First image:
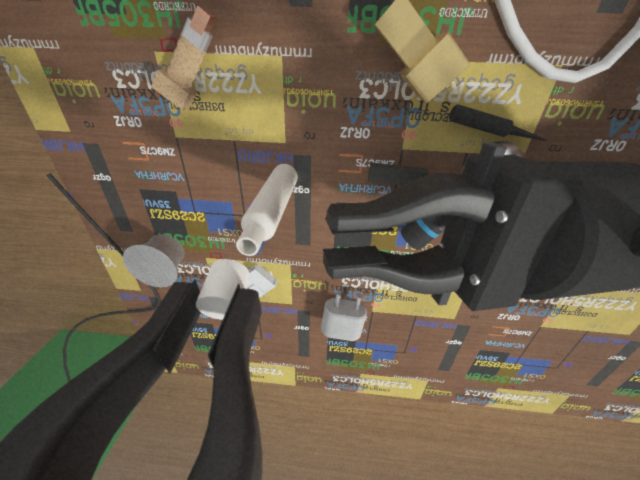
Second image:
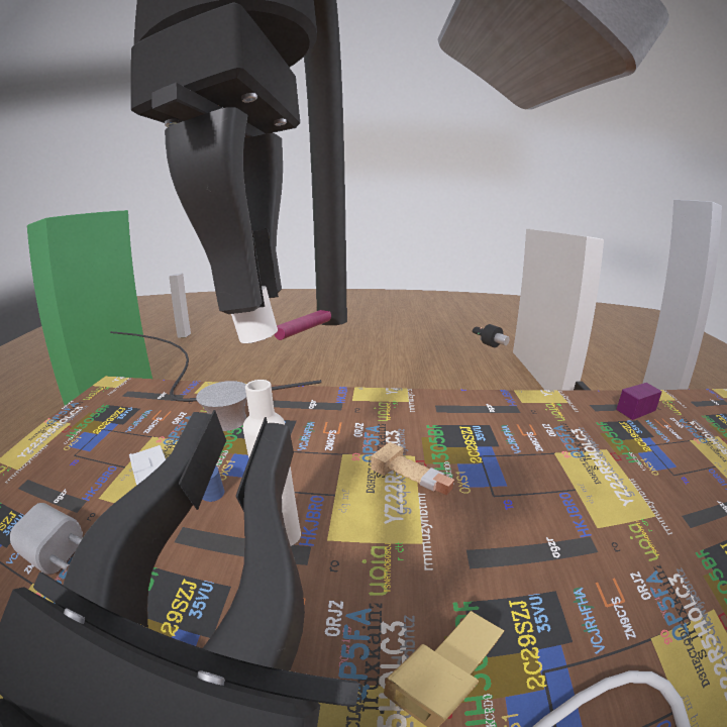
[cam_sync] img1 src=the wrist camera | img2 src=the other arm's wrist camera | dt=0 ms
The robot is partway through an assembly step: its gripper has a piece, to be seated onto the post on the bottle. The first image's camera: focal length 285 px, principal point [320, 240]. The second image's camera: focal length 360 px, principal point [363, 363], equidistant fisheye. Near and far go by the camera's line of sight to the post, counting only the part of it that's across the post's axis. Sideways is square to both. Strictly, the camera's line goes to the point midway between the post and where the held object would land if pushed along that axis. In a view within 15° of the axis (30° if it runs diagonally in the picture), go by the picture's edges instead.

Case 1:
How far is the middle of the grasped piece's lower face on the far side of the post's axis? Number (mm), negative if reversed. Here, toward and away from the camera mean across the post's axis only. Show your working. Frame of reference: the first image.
The first image: leading end at [230, 271], post at [247, 247]
The second image: leading end at [258, 335], post at [257, 385]
Let g be the gap along the axis, d the offset away from the first image's camera, and s the offset to the right in the first image
s ≈ -1.3 mm
In the first image it looks 11.9 mm out along the axis: 0.64 g + 0.77 d + 0.01 s = 11.9
In the second image it looks 19.1 mm out along the axis: 0.91 g + 0.33 d - 0.27 s = 19.1
Solving: g = 21.5 mm, d = -2.4 mm
=> -2.4

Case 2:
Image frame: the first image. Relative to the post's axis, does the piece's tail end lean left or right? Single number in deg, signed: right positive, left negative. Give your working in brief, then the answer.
Leading end at [230, 271]
10 mm back along its center line: [223, 291]
If it were straight, that would be at [221, 287]
The difference has a component of 3.4 px right
At about 2.64 px/mm, that's 3.4 / 2.64 = 1.3 mm
Its tail end leans asin(1.3 / 10) = 7° that way, so its leading end points left
=> 7

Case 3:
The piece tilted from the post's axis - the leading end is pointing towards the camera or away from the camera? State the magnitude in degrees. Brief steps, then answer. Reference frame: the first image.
If it were straight, the piece would be seen about 46° from end-on
It's seen about 54° from end-on
Its tail end leans 54 - 46 = 8° away from the camera, so its leading end points towards the camera
=> 8° towards
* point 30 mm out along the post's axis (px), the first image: [224, 290]
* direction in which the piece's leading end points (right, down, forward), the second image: [0.19, 0.89, 0.41]
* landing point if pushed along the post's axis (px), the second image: [264, 385]
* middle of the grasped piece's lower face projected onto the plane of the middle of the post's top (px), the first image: [246, 242]
